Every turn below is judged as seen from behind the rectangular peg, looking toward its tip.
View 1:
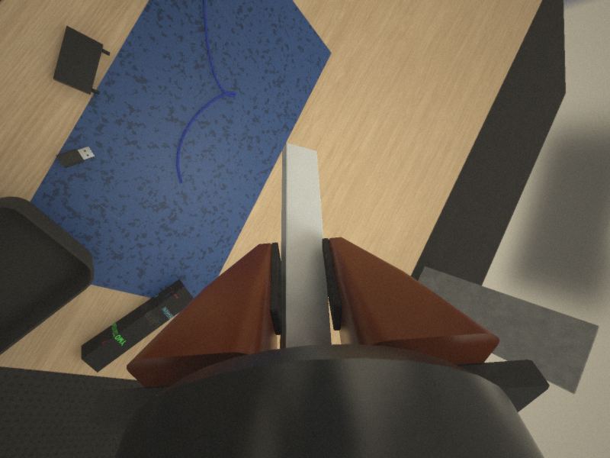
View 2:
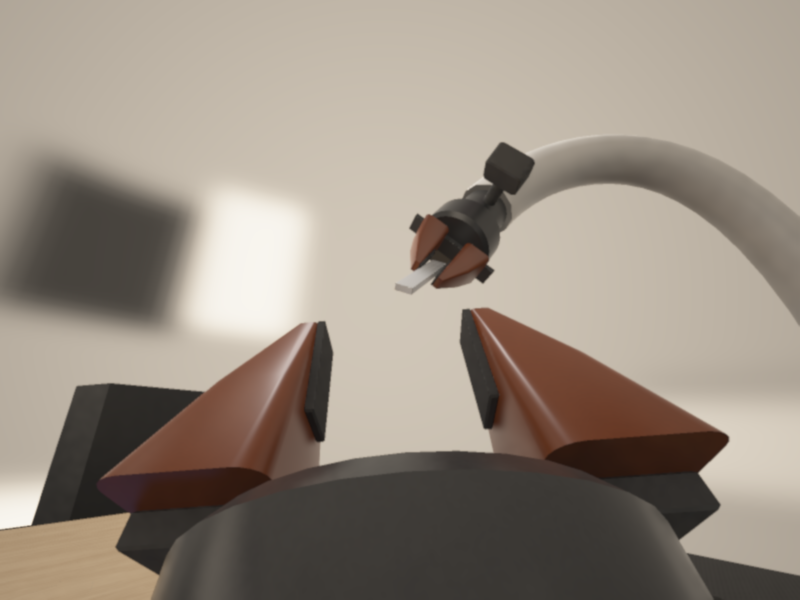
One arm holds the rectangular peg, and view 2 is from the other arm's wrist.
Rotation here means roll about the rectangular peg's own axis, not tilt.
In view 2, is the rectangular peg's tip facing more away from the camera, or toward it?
Toward
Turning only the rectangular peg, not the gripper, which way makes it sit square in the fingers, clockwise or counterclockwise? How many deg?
Counterclockwise, 25°
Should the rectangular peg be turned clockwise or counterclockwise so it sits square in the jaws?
Counterclockwise
